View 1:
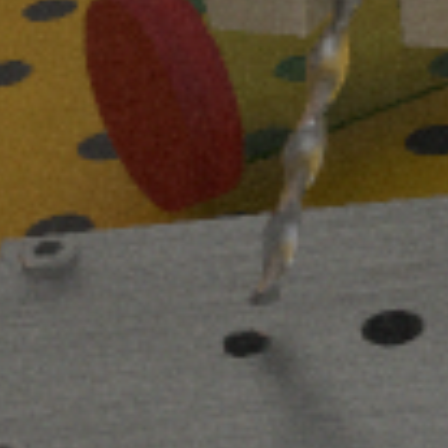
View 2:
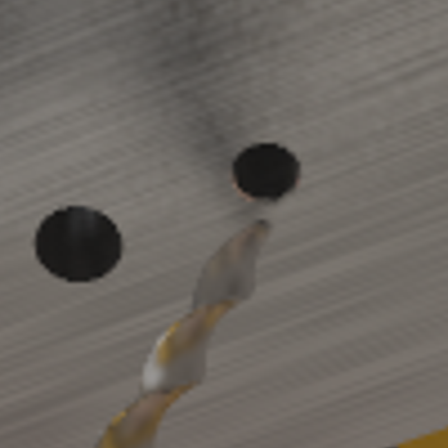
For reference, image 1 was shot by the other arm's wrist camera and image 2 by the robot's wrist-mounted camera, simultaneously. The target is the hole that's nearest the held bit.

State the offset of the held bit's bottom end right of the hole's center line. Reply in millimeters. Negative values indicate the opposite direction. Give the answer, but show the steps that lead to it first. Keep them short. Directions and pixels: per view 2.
Leading end at [254, 237], hole at [265, 173]
Gap along the axis ≈ 2.6 mm
Pushed straight in, it lands at [254, 216]
Its miss has a component of 11.7 px left
Scale that way ≈ 15.99 px/mm
Offset = 11.7 / 15.99 = 0.7 mm
Final answer: -0.7

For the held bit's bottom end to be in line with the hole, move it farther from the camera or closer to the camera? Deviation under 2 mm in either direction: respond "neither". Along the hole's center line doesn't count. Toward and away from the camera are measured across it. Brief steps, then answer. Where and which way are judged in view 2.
View 2: leading end at [254, 237], hole at [265, 173]
View 1: leading end at [263, 299], hole at [245, 342]
Let g be the gap along the axis, d the offset away from view 2's camera, and s the offset to the right in view 2
s ≈ -0.7 mm
In view 2 it looks 3.9 mm out along the axis: 0.48 g + 0.88 d = 3.9
In view 1 it looks 3.4 mm out along the axis: 0.84 g + 0.47 d + 0.27 s = 3.4
Solving: g = 2.6 mm, d = 3.0 mm
Final answer: Closer

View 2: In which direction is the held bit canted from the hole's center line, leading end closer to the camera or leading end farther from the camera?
Closer

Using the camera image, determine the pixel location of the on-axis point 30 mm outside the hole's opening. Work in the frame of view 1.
[195, 32]

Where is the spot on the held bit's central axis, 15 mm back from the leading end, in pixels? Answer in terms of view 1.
[302, 157]

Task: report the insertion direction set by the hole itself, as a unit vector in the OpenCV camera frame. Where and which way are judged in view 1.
[0.09, 0.88, 0.46]

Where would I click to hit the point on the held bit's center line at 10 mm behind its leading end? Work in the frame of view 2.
[198, 330]

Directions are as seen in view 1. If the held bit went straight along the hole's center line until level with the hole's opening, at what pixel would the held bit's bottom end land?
[267, 324]

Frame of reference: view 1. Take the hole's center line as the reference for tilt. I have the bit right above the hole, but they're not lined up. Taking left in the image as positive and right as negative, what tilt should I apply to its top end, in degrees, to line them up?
19°
